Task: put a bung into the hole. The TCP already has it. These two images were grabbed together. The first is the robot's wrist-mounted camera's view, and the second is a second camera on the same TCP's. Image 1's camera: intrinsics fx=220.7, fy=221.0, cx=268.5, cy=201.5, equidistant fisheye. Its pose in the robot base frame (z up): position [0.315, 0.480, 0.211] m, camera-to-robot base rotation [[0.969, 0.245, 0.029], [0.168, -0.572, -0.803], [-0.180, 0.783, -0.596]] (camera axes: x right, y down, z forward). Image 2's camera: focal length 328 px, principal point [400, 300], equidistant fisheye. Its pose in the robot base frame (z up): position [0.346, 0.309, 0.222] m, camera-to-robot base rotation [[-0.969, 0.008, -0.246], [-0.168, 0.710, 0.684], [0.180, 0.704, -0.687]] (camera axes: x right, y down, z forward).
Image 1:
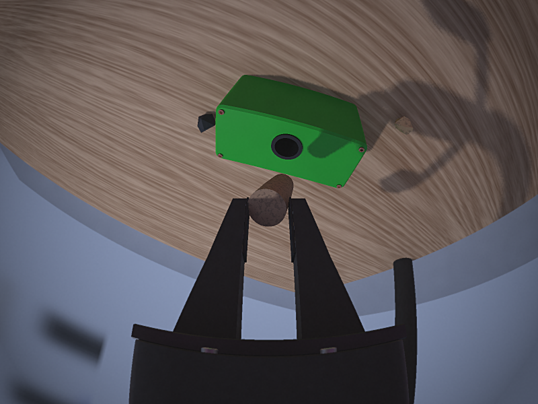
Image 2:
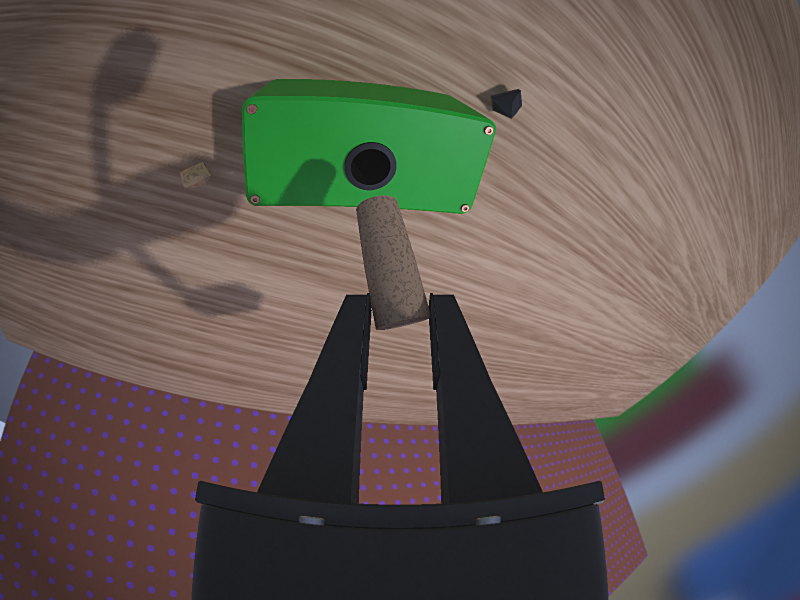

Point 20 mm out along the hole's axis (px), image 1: [283, 164]
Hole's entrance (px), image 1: [286, 147]
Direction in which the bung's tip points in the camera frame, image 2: [-0.22, -0.96, 0.18]
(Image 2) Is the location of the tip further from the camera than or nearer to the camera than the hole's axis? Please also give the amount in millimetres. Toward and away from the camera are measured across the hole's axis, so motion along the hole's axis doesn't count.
0.8 mm nearer
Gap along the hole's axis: 40.5 mm
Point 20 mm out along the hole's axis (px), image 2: [375, 184]
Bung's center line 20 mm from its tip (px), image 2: [387, 254]
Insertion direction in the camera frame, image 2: [-0.18, -0.70, 0.69]
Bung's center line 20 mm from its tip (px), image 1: [276, 193]
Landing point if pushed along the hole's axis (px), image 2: [366, 167]
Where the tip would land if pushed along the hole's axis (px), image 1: [289, 148]
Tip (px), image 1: [282, 185]
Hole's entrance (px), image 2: [370, 167]
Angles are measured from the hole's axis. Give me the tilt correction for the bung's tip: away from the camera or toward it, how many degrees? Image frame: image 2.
Away from the camera, 33.2°
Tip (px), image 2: [376, 206]
